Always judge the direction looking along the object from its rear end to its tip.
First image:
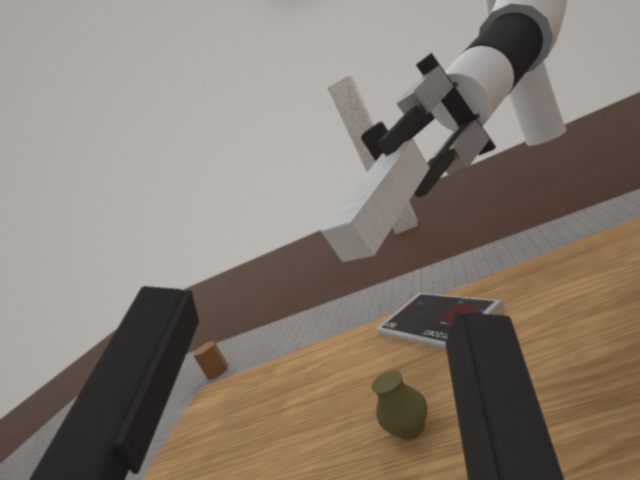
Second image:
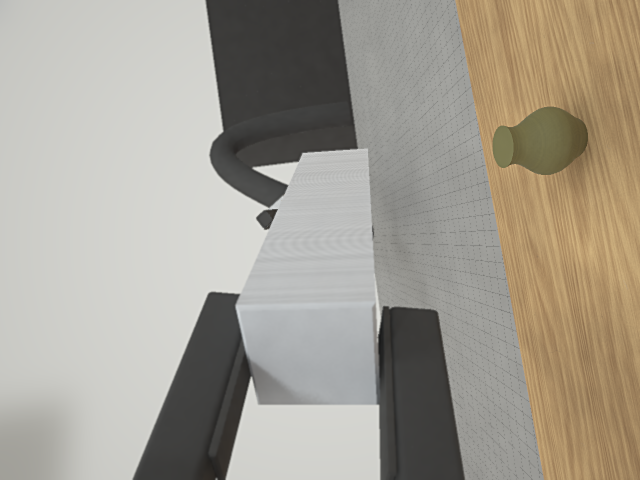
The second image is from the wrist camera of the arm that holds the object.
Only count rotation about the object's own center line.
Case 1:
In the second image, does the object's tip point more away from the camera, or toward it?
Away

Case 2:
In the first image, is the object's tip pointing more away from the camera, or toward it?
Toward

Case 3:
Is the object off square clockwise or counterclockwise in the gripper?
Counterclockwise
